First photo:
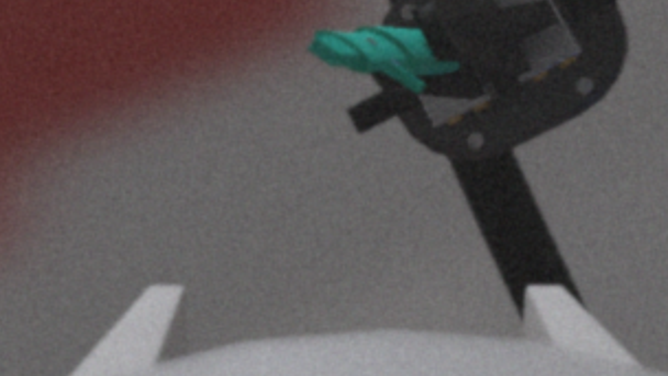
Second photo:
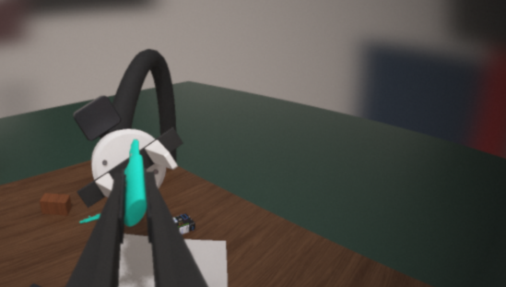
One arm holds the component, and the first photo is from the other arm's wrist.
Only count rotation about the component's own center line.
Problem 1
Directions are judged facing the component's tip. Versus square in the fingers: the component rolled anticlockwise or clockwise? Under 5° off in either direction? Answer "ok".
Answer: Anticlockwise
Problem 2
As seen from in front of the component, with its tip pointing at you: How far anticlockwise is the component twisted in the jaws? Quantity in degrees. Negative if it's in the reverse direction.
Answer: +29
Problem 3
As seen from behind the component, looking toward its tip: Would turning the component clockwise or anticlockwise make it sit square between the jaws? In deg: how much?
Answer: 29° anticlockwise
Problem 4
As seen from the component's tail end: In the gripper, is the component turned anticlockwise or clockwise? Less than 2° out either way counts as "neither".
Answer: Clockwise
